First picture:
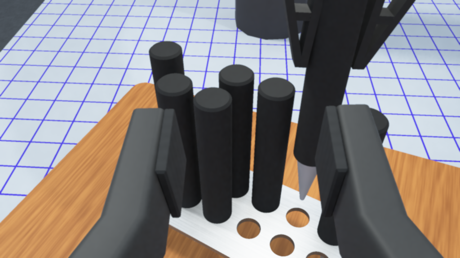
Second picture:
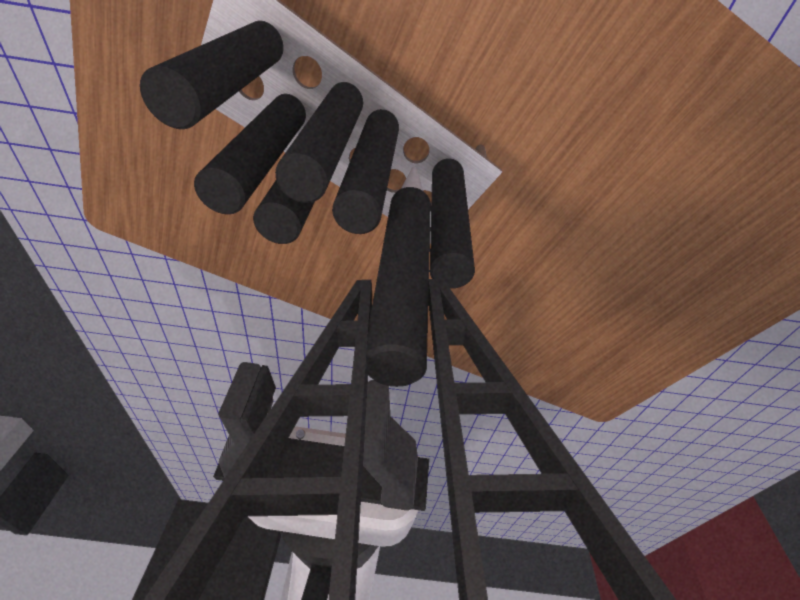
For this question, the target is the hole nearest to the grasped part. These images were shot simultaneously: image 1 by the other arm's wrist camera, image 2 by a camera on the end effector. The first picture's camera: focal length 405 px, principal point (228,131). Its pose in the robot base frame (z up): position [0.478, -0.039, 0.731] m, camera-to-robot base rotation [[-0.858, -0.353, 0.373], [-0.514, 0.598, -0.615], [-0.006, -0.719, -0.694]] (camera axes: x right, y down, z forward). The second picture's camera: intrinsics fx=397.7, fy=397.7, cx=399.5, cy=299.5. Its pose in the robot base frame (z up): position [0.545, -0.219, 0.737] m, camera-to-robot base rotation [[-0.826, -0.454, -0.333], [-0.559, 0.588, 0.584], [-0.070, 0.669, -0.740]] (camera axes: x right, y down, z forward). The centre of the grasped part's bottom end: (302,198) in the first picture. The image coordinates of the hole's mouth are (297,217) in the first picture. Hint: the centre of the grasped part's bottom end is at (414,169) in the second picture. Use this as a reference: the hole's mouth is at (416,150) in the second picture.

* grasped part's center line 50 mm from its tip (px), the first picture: (317,121)
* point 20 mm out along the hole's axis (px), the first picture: (302,193)
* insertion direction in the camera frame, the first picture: [0.01, 0.72, 0.69]
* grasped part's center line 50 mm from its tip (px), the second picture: (407,232)
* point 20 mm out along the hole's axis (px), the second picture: (414,169)
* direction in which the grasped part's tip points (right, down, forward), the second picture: [0.07, -0.67, 0.74]
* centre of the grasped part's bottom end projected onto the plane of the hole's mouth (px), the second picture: (415,152)
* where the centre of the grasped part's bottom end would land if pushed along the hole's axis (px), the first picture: (297,219)

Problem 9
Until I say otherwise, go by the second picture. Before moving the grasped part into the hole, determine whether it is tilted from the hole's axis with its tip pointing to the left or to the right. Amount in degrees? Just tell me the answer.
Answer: 0 degrees

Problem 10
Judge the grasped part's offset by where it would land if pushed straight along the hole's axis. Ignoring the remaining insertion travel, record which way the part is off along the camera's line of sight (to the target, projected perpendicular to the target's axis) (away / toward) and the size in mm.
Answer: Away, 1 mm

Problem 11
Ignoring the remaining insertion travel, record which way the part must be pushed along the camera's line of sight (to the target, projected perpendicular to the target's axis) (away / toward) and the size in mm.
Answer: Toward, 1 mm
